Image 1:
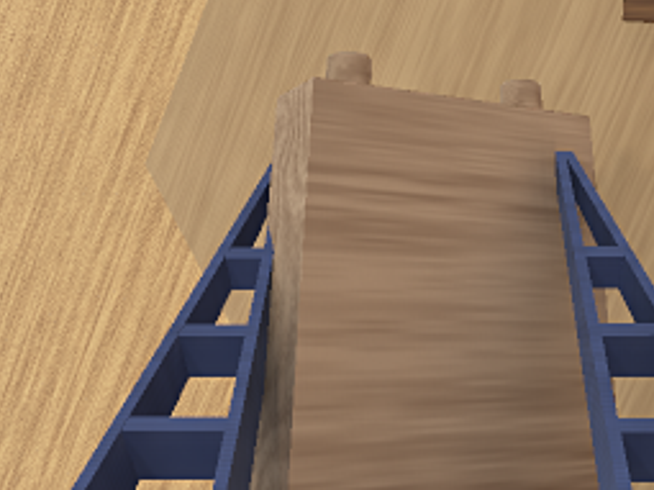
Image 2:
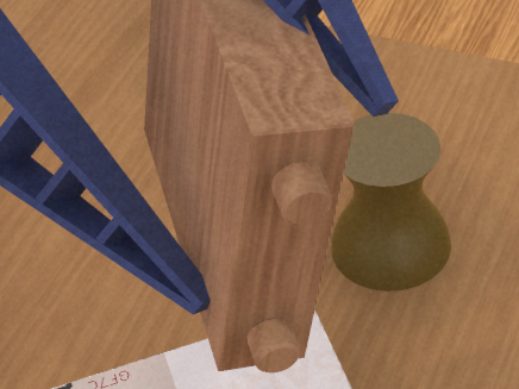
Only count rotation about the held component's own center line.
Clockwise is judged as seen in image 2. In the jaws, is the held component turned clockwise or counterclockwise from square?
counterclockwise
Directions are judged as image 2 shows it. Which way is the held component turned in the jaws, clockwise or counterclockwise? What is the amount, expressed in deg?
31.0° counterclockwise
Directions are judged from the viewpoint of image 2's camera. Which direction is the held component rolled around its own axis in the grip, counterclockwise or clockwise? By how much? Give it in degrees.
31.0° counterclockwise
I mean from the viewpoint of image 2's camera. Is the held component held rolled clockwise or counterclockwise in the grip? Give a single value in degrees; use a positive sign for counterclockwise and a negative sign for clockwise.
+31.0
